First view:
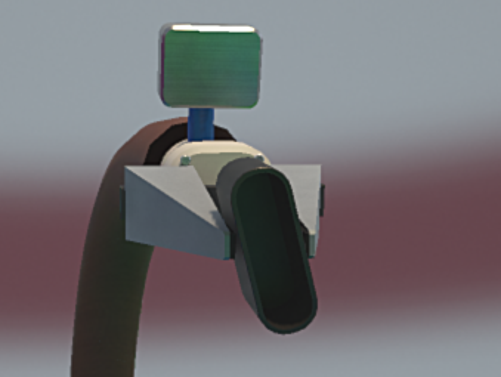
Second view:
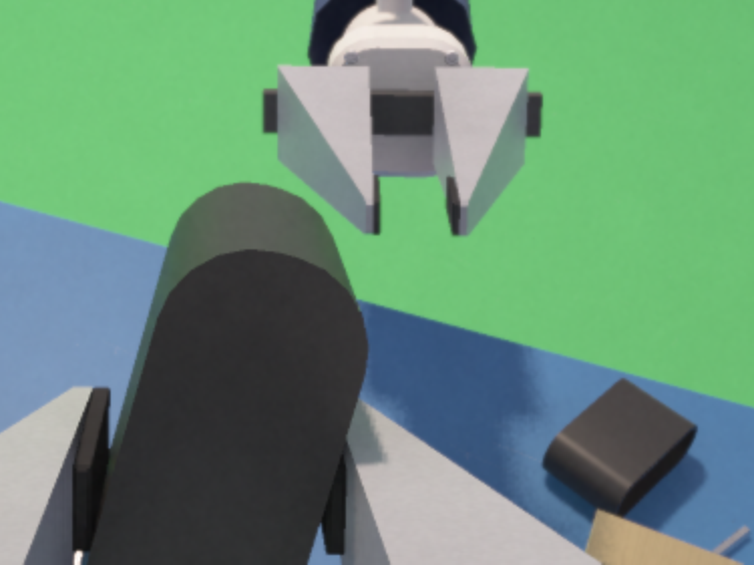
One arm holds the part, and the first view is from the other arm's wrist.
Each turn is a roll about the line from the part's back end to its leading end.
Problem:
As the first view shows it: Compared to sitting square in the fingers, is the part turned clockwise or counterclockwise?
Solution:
counterclockwise
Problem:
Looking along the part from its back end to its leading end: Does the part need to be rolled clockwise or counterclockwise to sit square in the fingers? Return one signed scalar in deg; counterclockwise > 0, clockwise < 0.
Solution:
15
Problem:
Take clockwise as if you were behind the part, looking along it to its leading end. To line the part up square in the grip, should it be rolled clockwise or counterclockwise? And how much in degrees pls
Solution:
counterclockwise, 15°
